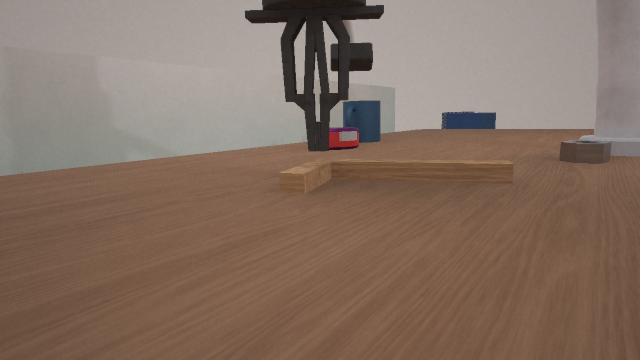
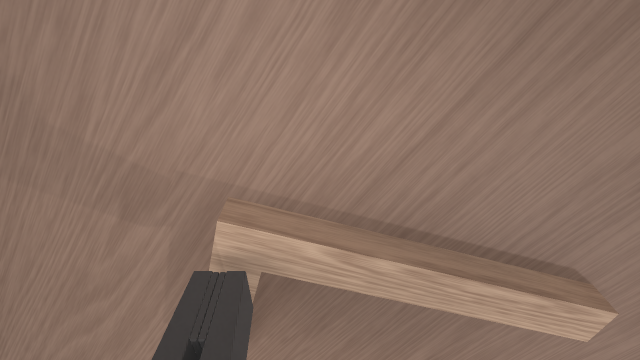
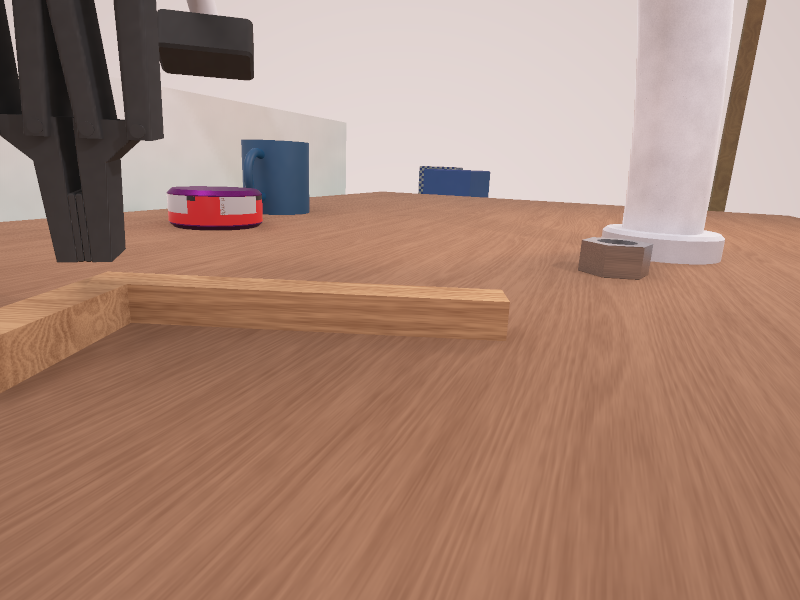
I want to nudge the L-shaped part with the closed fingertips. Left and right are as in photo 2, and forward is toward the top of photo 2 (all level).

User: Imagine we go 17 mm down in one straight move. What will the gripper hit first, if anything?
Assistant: The L-shaped part
